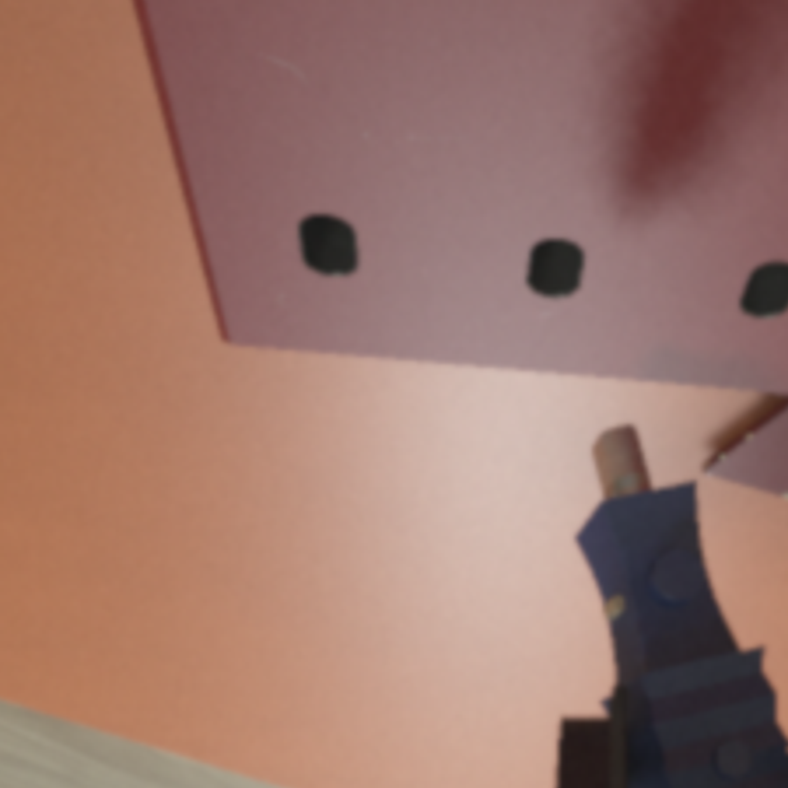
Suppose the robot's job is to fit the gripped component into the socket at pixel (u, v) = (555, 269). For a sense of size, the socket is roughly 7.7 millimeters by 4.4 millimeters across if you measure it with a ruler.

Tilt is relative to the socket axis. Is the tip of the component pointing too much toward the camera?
Yes
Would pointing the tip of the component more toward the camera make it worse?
Yes
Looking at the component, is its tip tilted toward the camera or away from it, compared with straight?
toward
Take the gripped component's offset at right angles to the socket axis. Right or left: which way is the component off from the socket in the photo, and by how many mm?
Right, 5.1 mm
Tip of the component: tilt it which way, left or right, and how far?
16° to the right
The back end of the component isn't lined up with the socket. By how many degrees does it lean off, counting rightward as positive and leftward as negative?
+16°
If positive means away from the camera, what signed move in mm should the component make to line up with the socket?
-7.2 mm
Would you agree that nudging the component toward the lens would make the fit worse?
No
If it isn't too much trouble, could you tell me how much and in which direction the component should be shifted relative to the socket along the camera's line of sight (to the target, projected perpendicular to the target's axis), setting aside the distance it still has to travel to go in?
7.2 mm toward the camera
